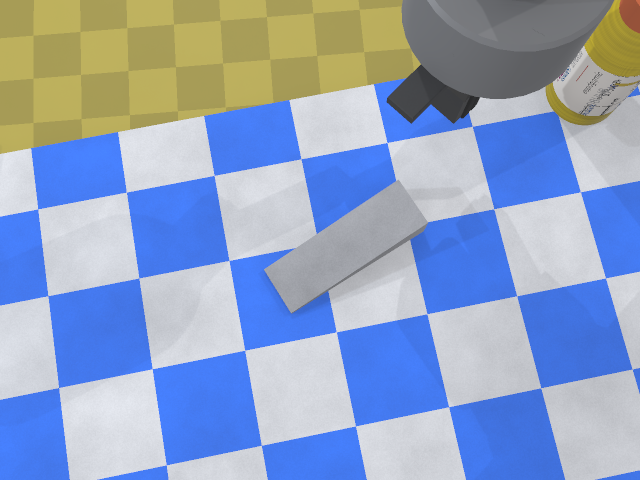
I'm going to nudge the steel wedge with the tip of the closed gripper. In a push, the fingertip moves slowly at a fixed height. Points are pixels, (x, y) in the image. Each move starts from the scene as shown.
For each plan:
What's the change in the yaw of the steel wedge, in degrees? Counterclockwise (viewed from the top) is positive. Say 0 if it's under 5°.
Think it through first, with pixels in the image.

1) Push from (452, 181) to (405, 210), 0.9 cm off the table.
Center of mass: (361, 237)
The line of the push goes through the center of mass.
That leaves almost no lever to turn it.
Answer: 0

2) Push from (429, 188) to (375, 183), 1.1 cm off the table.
Center of mass: (361, 237)
Looking along the push, its line passes 3.3 cm right of the center of mass.
Pushing on the right turns it counterclockwise.
Answer: 25

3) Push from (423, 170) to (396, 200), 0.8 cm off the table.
Center of mass: (361, 237)
Looking along the push, its line passes 0.1 cm left of the center of mass.
That leaves almost no lever to turn it.
Answer: 0
